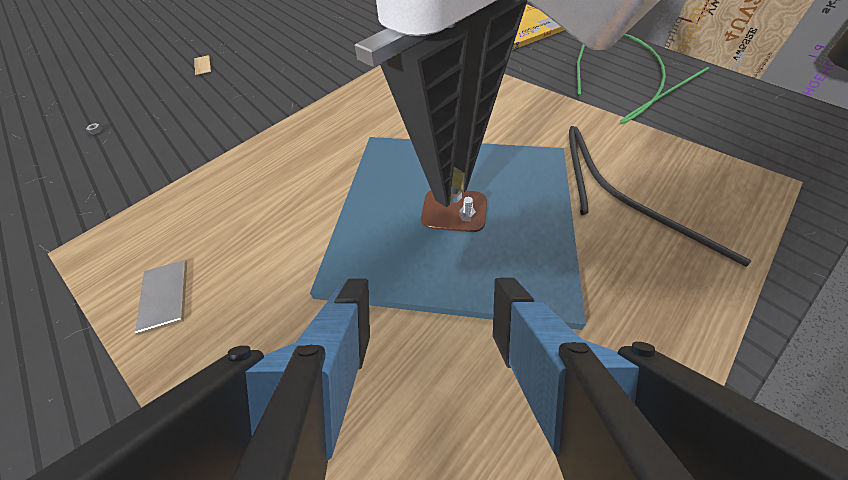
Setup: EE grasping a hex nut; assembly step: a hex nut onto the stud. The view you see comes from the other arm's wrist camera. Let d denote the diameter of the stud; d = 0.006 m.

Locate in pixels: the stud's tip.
(468, 199)
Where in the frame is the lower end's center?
(453, 197)
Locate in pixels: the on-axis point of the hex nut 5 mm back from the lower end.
(453, 191)
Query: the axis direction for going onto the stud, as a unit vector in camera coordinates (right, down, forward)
[0.04, 0.61, 0.79]
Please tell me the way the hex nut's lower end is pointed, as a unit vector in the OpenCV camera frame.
[0.09, 0.62, 0.78]
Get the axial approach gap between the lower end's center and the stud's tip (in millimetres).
1.5
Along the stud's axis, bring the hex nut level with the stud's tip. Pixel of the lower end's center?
(453, 199)
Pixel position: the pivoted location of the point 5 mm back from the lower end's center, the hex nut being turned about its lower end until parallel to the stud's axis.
(453, 191)
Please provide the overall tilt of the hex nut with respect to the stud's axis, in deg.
3
